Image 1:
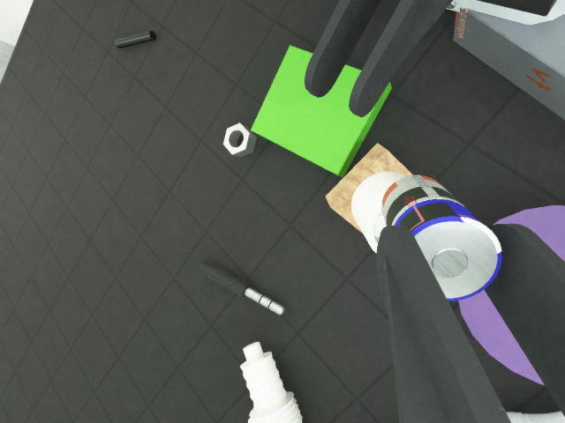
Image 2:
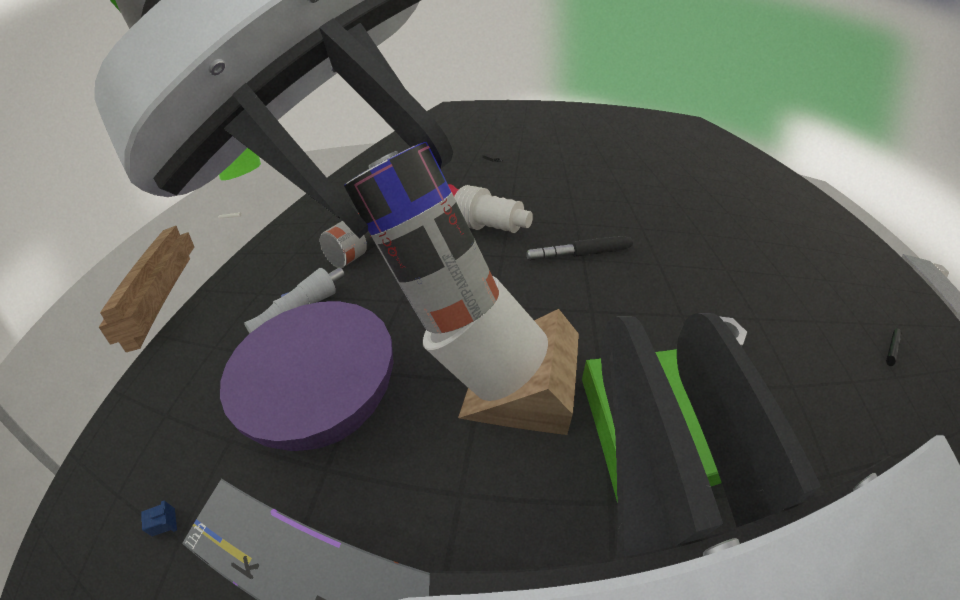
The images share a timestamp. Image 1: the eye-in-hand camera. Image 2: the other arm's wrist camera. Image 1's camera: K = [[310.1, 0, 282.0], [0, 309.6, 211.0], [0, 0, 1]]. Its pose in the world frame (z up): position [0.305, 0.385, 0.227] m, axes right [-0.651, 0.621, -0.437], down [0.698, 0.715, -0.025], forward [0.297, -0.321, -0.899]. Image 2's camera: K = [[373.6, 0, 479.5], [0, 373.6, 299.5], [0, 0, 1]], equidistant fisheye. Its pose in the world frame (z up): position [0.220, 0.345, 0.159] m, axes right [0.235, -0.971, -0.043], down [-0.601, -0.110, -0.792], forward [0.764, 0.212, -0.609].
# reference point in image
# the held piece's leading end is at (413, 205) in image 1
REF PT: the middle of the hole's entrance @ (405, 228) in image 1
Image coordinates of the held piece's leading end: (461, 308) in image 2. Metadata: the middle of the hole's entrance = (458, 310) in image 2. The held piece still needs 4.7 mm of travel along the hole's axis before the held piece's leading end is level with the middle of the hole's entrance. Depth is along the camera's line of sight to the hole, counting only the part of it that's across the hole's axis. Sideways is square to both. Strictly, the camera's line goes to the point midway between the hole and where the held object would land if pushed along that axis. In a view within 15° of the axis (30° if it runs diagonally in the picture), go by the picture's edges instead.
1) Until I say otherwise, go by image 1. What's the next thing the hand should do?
Swing the held piece's tail end 6° right and 14° away from the camera, pivoting on its leading end. Move the held piece 9.2 mm left and 10.4 mm away from the camera. Then slide it straight in.
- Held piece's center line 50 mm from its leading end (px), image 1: (448, 261)
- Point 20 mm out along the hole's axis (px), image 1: (426, 252)
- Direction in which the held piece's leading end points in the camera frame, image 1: [0.20, -0.33, 0.92]
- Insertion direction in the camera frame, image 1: [-0.05, -0.43, 0.90]
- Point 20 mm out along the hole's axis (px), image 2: (419, 270)
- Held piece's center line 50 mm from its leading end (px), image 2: (384, 162)
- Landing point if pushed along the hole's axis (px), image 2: (471, 318)
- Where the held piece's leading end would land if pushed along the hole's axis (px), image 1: (409, 200)
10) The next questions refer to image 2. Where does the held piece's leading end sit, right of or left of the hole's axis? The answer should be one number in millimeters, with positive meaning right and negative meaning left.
+1.3
